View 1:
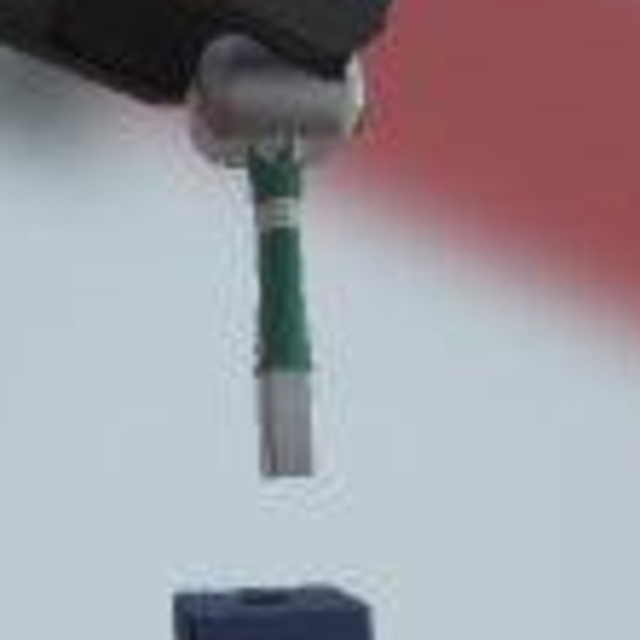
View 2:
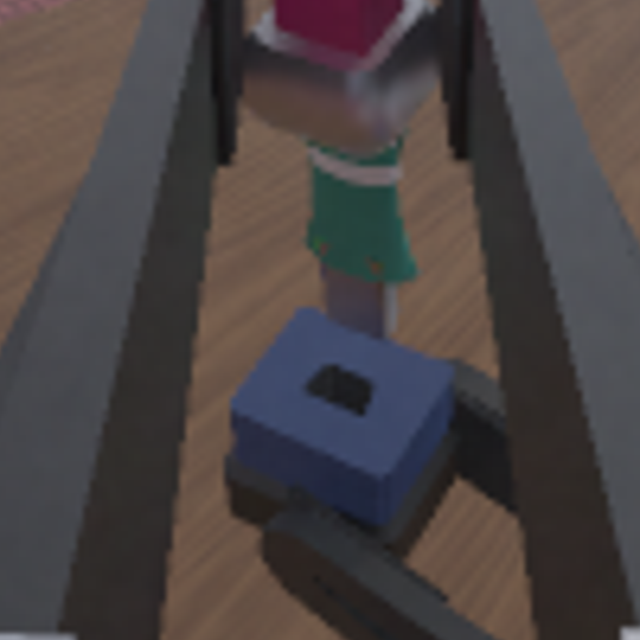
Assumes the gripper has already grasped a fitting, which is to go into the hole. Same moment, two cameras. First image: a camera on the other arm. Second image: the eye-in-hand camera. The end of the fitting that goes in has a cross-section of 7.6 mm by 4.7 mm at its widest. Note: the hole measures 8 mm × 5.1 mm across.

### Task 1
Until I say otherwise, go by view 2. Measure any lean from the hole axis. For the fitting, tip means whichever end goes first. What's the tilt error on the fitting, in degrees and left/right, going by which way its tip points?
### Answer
3° right
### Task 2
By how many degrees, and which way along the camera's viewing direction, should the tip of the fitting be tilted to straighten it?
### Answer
2° away from the camera
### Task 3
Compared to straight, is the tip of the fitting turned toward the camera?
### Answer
Yes
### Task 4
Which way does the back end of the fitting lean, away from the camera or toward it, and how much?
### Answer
Away from the camera, 2 degrees.
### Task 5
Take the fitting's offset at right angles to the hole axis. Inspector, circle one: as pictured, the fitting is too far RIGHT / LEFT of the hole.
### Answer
Right
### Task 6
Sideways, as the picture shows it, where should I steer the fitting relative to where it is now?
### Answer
Further left
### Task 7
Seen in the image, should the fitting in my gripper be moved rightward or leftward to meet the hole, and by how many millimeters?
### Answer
Leftward, 2.6 mm
